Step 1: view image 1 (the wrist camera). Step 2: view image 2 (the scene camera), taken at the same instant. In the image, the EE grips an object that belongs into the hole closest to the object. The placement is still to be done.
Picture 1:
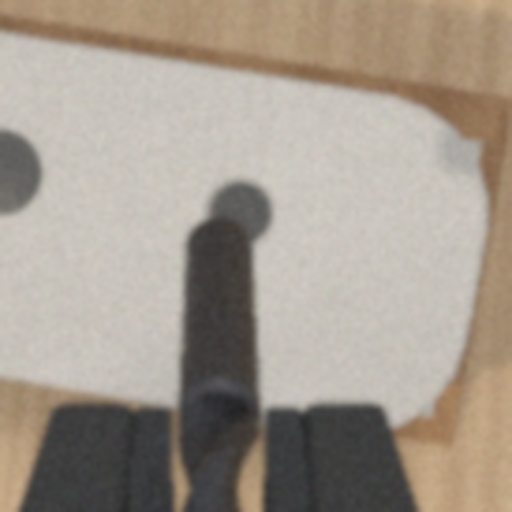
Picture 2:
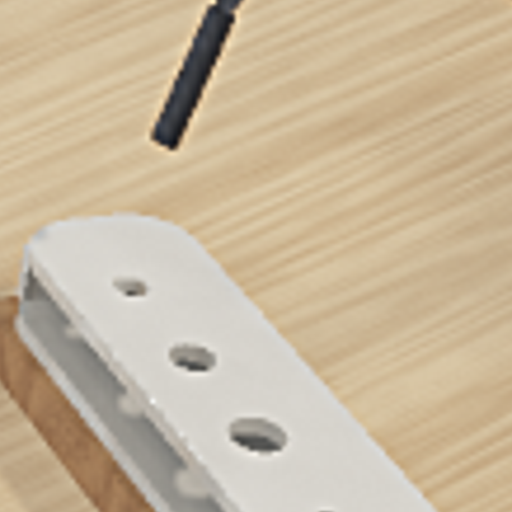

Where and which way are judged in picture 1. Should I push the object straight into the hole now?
Not yet. Tilt the object's back end 4° to the left and 21° toward the top of the picture, pivoting on its leading end. Move the object 1 mm toward the top of the picture. Then guide it straight in.
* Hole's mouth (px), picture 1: [240, 213]
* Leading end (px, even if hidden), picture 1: [219, 244]
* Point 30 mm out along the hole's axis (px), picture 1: [223, 230]
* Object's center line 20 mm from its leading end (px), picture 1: [219, 348]
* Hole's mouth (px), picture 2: [131, 285]
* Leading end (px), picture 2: [163, 144]
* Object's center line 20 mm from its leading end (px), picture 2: [201, 57]
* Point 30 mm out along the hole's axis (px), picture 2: [155, 165]
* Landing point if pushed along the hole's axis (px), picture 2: [135, 284]
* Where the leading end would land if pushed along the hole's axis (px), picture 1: [240, 222]
